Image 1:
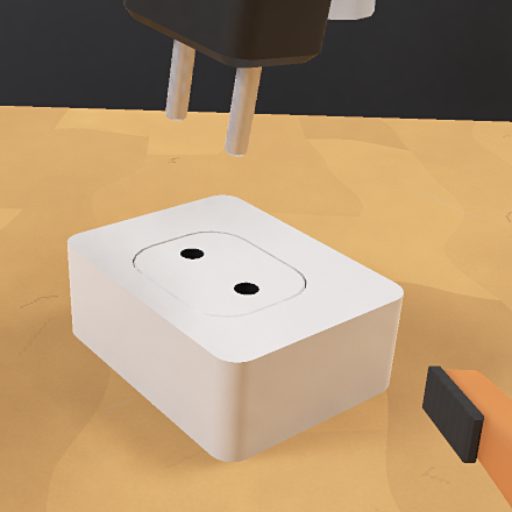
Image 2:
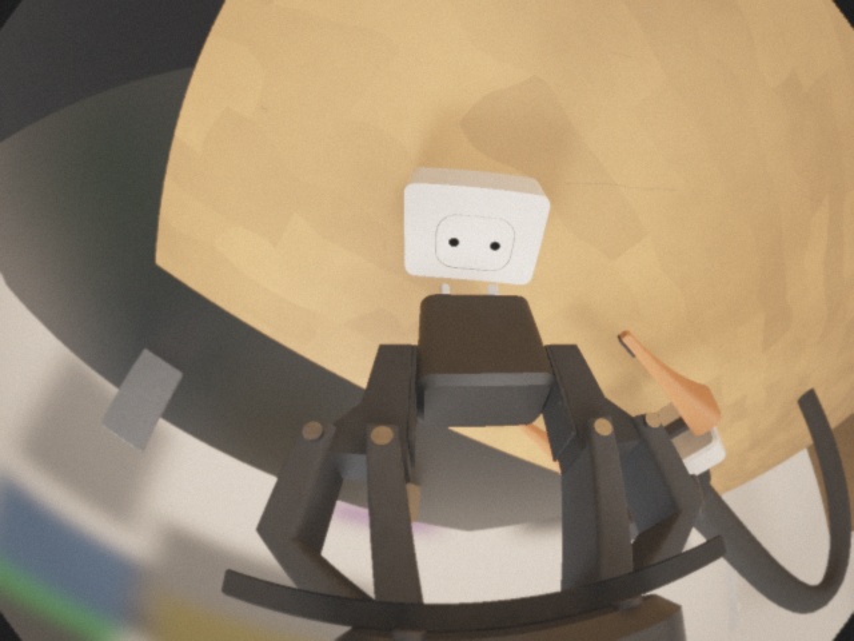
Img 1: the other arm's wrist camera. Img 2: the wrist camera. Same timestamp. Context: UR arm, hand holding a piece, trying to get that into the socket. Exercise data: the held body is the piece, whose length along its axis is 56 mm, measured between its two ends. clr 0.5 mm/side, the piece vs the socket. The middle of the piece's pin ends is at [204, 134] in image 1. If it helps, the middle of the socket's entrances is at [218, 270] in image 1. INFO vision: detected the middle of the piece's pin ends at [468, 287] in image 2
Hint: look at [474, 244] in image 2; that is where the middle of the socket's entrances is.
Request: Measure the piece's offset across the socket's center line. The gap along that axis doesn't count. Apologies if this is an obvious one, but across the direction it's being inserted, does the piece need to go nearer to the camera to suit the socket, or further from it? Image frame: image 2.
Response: nearer
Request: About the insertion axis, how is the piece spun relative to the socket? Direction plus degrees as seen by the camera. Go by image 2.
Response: CCW 2°
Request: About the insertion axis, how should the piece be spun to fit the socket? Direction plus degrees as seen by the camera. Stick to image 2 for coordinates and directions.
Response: CW 2°
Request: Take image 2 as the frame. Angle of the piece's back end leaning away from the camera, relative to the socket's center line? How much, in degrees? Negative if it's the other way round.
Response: -4
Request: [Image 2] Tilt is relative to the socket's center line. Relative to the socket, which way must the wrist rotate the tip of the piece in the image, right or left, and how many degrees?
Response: Right, 5 degrees
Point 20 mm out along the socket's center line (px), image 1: [221, 183]
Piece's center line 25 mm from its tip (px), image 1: [223, 4]
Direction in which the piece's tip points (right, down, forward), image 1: [-0.15, 0.84, 0.52]
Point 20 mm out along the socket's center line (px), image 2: [475, 269]
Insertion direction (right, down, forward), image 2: [0.09, -0.70, 0.71]
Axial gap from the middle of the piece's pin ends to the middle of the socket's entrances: 30 mm
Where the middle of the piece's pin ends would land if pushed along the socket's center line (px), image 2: [467, 247]
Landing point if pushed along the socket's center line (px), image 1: [201, 268]
